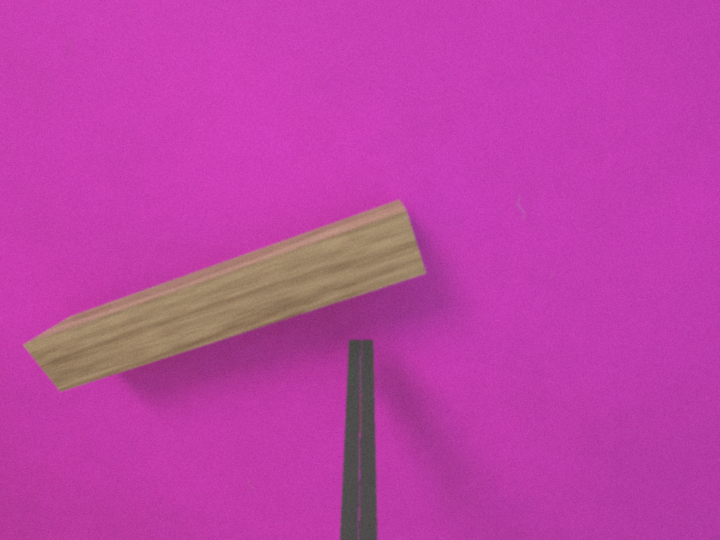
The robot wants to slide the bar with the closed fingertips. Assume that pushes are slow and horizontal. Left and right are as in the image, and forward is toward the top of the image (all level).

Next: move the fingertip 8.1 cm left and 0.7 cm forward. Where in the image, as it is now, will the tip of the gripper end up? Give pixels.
[149, 337]

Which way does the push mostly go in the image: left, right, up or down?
left

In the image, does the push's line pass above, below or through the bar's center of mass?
Below it

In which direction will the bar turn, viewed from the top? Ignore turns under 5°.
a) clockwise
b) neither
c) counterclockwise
a

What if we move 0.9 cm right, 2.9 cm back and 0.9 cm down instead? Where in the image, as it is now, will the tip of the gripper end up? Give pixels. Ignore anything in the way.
[380, 398]
